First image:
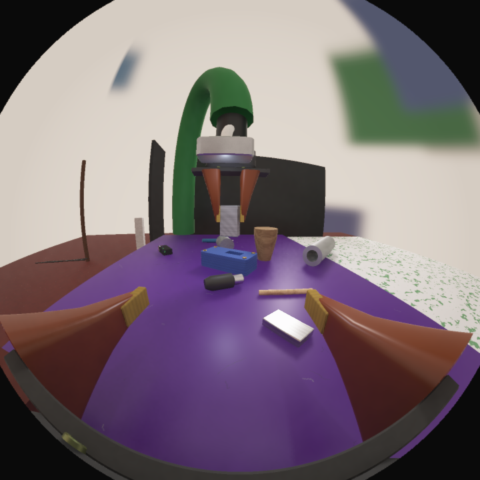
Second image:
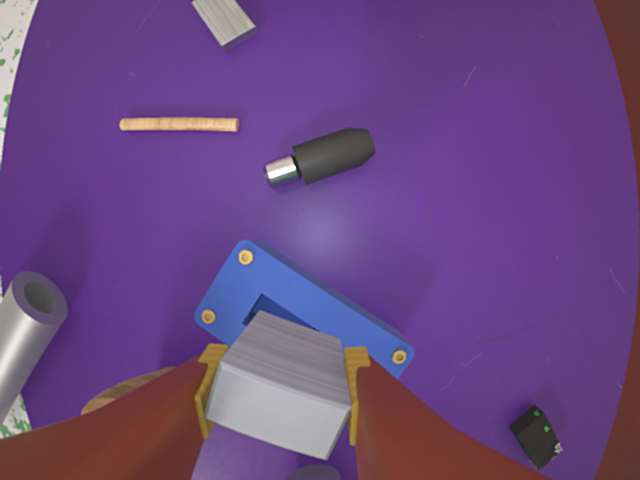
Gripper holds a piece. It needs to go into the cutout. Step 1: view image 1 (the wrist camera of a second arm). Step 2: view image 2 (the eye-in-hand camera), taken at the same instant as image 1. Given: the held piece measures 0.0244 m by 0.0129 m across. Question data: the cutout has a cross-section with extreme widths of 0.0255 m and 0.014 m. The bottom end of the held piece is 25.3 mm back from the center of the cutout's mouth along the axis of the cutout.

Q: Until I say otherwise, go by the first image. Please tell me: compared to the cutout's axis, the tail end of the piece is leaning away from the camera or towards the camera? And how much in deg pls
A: 0 degrees
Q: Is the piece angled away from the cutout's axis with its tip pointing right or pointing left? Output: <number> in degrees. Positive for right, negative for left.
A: 0
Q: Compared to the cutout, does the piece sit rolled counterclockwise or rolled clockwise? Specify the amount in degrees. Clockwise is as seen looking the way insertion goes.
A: 14 degrees counterclockwise
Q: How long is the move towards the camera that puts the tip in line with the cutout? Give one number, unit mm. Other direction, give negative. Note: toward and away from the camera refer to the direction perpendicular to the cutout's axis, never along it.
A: -2.5
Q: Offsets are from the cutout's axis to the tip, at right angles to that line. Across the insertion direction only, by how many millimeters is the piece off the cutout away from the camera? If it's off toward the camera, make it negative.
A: -2.5 mm
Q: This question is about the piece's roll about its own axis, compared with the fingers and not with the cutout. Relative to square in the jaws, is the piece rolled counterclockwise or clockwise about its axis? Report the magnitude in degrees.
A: 20 degrees clockwise
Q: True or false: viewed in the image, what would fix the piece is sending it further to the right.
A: True
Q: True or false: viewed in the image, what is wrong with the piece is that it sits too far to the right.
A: False
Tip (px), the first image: (229, 236)
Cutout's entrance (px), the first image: (234, 253)
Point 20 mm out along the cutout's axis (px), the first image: (234, 239)
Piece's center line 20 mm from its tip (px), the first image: (230, 221)
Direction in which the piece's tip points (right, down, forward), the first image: [-0.02, 0.98, 0.20]
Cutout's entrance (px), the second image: (280, 327)
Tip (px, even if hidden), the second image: (292, 343)
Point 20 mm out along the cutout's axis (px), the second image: (273, 344)
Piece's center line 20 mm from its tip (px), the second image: (286, 370)
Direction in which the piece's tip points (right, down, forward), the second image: [0.00, -0.02, 1.00]
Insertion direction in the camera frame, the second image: [0.00, -0.02, 1.00]
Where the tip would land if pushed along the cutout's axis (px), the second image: (298, 322)
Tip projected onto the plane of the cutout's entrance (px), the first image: (229, 253)
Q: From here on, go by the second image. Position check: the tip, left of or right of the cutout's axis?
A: Right
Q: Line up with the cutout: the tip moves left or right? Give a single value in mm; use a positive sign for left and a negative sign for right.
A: 5.5
